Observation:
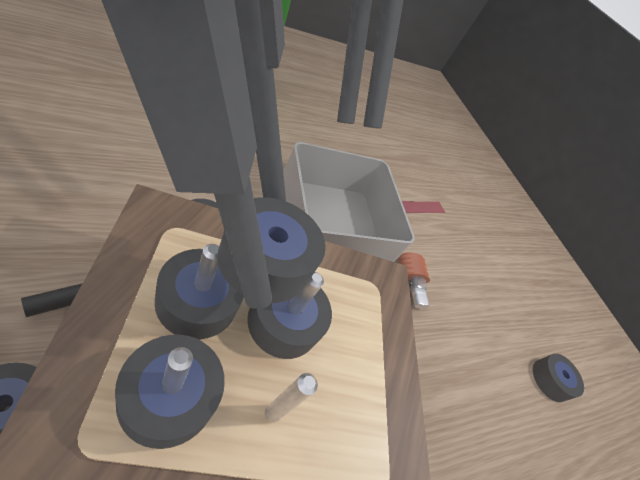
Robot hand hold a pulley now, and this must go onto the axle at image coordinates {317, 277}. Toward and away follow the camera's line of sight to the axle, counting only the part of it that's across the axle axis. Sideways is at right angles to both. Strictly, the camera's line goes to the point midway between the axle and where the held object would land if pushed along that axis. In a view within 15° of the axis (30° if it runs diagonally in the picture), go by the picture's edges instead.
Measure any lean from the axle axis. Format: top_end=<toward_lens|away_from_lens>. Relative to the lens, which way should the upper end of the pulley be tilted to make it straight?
top_end=toward_lens
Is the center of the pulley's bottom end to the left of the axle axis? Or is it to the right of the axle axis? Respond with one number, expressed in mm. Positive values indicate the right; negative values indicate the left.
-26.5
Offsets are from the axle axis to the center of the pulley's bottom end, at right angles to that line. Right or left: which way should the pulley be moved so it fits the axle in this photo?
right
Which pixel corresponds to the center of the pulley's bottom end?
[264, 262]
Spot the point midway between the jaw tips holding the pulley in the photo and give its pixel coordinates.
[268, 249]
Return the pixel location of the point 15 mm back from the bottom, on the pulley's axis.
[273, 243]
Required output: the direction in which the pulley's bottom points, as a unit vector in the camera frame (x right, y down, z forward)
[-0.38, 0.62, 0.69]
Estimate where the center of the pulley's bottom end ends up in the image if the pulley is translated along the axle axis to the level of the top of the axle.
[264, 263]
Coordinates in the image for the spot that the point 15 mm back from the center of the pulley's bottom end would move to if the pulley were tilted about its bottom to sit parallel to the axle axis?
[273, 245]
